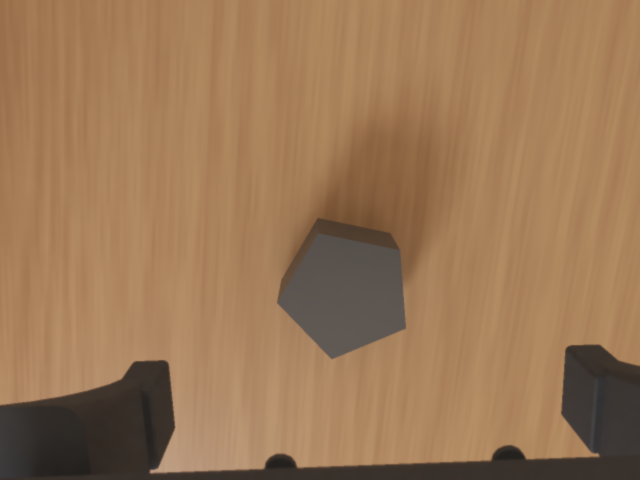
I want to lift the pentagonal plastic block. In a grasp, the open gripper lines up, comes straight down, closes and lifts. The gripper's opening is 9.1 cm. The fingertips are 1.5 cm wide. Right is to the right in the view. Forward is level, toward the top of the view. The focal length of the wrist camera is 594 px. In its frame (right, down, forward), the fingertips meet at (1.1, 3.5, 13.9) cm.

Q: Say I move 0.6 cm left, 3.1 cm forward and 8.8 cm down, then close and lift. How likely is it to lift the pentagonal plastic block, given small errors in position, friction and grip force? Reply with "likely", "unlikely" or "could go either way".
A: unlikely

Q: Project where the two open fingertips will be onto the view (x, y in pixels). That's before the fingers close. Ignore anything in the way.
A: (207, 201) and (456, 192)
